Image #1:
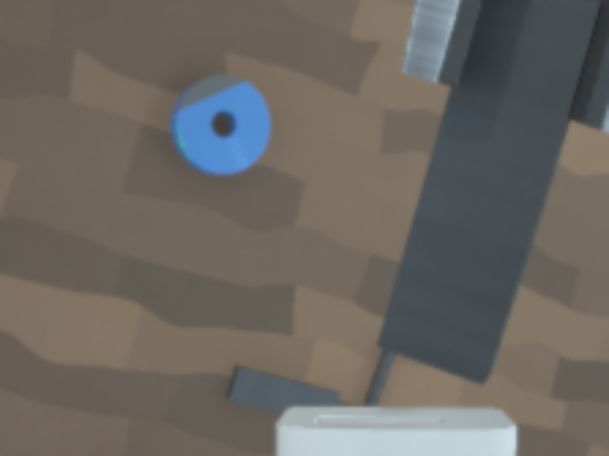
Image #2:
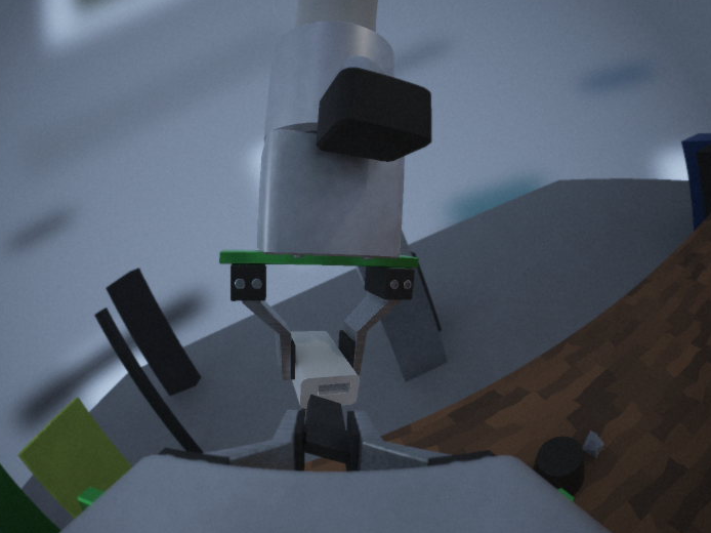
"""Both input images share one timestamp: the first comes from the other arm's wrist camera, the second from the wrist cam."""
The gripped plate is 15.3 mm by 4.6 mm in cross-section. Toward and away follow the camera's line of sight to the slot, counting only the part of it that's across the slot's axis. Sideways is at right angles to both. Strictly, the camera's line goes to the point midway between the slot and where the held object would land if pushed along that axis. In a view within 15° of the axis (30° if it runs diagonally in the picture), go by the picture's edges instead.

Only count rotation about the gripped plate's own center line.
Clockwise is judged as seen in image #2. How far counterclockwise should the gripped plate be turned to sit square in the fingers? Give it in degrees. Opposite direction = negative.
18

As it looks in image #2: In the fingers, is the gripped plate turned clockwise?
yes
